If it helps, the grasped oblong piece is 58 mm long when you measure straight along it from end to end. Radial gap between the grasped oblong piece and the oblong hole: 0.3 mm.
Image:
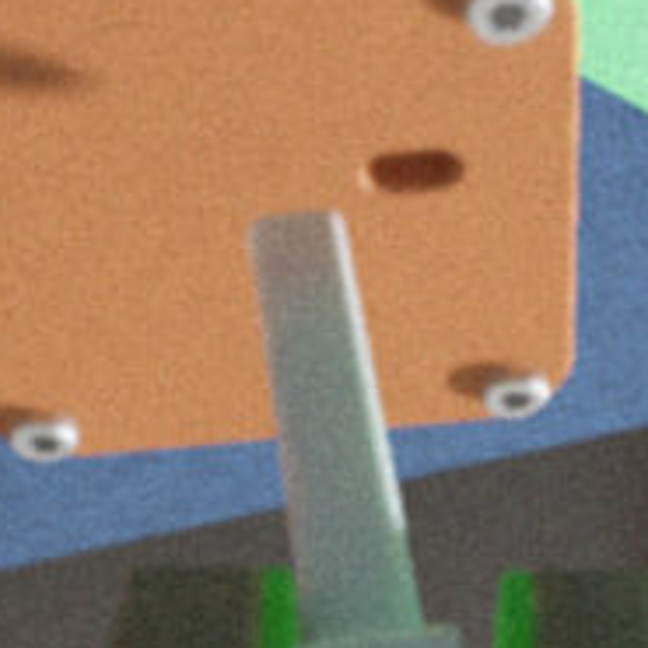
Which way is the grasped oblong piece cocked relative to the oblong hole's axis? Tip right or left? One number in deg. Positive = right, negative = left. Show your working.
Tip at [293, 227]
30 mm back along its center line: [348, 542]
If it were straight, that would be at [310, 581]
The difference has a component of 42.3 px right
At about 15.56 px/mm, that's 42.3 / 15.56 = 2.7 mm
Its rear end leans asin(2.7 / 30) = 5° that way, so its tip points left
So: -5
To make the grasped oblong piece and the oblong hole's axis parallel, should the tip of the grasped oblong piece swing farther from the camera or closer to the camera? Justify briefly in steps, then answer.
If it were straight, the grasped oblong piece would be seen about 50° from end-on
It's seen about 43° from end-on
Its rear end leans 50 - 43 = 7° closer to the camera, so its tip points farther from the camera
So: closer
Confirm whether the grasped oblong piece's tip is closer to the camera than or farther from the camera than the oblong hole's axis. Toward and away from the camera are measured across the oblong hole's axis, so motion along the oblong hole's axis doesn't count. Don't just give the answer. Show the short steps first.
Tip at [293, 227], oblong hole at [412, 172]
Gap along the axis ≈ 9.1 mm
Pushed straight in, it lands at [289, 136]
Its miss has a component of 45.3 px closer to the camera
Scale that way ≈ 8.56 px/mm
Offset = 45.3 / 8.56 = 5.3 mm
So: closer
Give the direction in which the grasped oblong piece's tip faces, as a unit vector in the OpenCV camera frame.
[-0.16, -0.71, 0.69]
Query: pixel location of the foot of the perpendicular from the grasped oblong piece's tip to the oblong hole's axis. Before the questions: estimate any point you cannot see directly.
[421, 262]
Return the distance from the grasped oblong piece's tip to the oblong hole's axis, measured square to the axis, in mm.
10.8 mm
